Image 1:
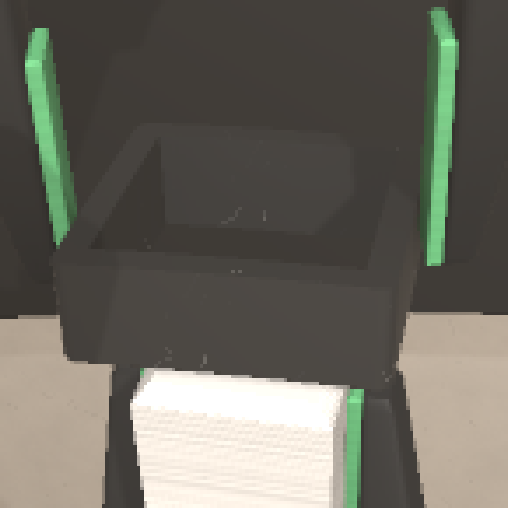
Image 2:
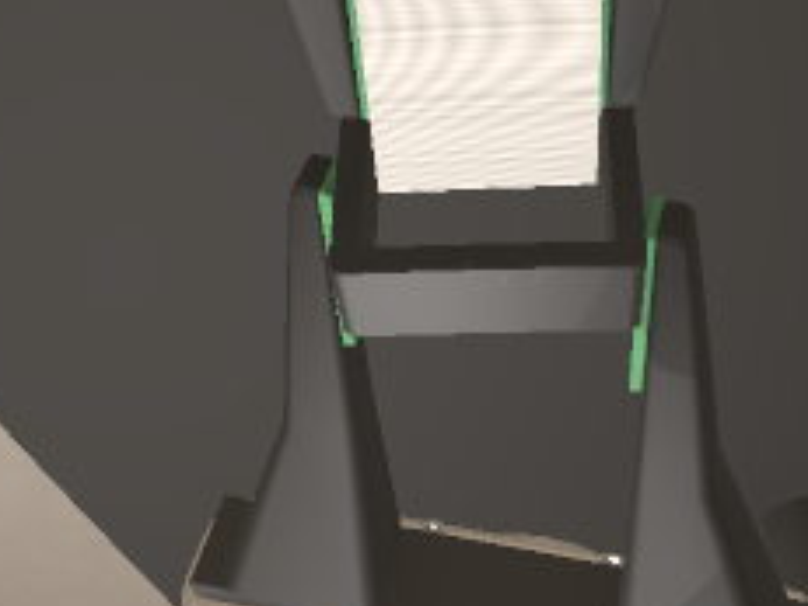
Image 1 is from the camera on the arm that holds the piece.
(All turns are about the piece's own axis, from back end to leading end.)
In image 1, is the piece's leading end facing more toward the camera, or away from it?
away
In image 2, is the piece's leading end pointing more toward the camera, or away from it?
toward
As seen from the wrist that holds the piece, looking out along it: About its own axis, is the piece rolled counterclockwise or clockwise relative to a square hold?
clockwise
